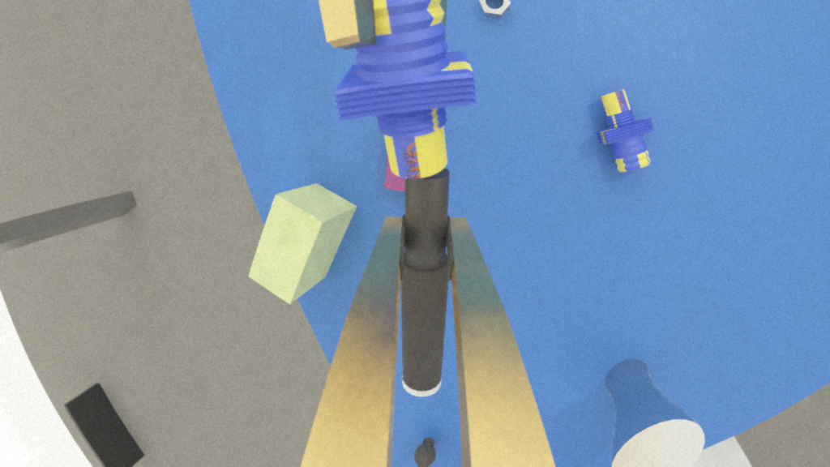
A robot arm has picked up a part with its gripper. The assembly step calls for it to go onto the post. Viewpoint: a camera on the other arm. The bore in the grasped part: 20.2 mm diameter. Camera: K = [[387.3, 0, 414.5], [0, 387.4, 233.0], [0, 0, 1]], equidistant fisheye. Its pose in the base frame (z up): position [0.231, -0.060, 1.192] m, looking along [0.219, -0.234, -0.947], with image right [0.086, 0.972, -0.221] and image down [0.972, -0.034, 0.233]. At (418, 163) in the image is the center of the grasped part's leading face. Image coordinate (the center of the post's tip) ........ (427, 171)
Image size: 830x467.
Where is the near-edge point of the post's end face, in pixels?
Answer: (427, 179)
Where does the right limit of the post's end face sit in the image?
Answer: (449, 171)
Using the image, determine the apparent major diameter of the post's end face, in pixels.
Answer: 45
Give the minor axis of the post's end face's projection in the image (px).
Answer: 15
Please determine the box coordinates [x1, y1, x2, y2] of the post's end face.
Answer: [404, 164, 449, 179]
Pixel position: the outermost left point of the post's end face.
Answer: (404, 171)
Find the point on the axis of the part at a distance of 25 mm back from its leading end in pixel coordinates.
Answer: (410, 107)
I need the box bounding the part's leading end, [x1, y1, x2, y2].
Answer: [390, 150, 447, 179]
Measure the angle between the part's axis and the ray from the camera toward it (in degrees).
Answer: 61
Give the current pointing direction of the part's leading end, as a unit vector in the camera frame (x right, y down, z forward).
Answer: [0.13, 0.76, 0.64]
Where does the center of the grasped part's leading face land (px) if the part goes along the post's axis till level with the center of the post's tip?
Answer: (418, 176)
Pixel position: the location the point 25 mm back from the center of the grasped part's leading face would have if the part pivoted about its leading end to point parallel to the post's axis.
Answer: (419, 103)
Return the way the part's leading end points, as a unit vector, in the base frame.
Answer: [0.89, -0.04, -0.45]
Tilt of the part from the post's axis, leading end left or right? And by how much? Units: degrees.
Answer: 8 deg right
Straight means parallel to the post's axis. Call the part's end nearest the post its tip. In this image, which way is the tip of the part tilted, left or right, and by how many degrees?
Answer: Right, 8 degrees
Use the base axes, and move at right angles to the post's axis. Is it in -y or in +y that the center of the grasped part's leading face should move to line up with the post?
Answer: +y
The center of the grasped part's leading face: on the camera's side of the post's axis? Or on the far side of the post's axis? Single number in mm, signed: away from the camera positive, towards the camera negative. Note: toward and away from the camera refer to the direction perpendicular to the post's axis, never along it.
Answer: -6.1
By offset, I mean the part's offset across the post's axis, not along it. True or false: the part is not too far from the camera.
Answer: True
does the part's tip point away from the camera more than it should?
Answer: yes
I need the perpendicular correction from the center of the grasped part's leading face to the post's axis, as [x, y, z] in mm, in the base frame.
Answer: [-1.3, 2.5, -6.5]
